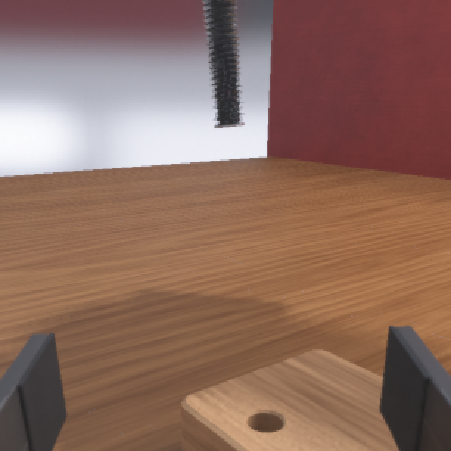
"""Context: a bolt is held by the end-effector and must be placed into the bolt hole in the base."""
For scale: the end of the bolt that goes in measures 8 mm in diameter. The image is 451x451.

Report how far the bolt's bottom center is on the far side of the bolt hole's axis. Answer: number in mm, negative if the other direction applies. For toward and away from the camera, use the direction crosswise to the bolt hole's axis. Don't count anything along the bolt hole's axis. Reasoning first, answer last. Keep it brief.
Bottom at [229, 126], bolt hole at [265, 420]
Gap along the axis ≈ 69.5 mm
Pushed straight in, it lands at [224, 375]
Its miss has a component of 42.6 px away from the camera
Scale that way ≈ 1.87 px/mm
Offset = 42.6 / 1.87 = 22.8 mm
Final answer: 22.8
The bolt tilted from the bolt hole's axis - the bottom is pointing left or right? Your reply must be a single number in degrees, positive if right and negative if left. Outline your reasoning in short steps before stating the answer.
Bottom at [229, 126]
20 mm back along its center line: [222, 37]
If it were straight, that would be at [231, 36]
The difference has a component of 9.0 px left
At about 4.27 px/mm, that's 9.0 / 4.27 = 2.1 mm
Its top leans asin(2.1 / 20) = 6° that way, so its bottom points right
Final answer: 6
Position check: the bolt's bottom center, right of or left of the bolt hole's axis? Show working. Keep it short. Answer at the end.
Bottom at [229, 126], bolt hole at [265, 420]
Gap along the axis ≈ 69.5 mm
Pushed straight in, it lands at [224, 375]
Its miss has a component of 41.6 px left
Scale that way ≈ 3.65 px/mm
Offset = 41.6 / 3.65 = 11.4 mm
Final answer: Left
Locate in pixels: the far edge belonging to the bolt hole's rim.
[264, 410]
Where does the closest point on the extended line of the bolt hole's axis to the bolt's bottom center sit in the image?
[279, 133]
